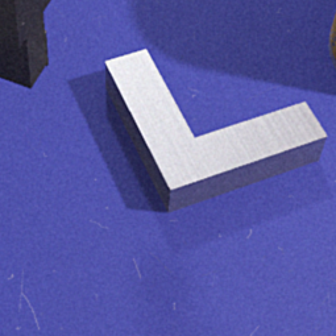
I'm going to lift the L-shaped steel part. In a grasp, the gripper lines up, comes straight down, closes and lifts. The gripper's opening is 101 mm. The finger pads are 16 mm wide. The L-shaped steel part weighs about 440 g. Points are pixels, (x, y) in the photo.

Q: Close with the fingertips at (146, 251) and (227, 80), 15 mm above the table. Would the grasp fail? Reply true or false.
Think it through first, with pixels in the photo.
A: Way in: clear.
The fingers overlap it by 5 mm from their tips.
Width at the pads: 38 mm
Once gripped, the pads press on it about 20° from head-on.
Weight: about 440 g
Center of mass: (199, 137), 18 mm horizontally from the middle of where it's gripped
The pads can hold that.
Answer: false
